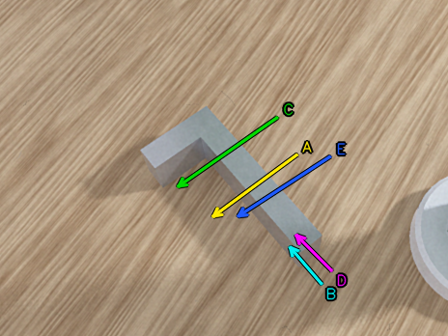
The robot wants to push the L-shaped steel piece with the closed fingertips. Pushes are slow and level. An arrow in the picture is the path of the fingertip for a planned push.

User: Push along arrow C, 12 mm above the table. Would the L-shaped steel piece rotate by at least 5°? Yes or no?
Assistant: Yes
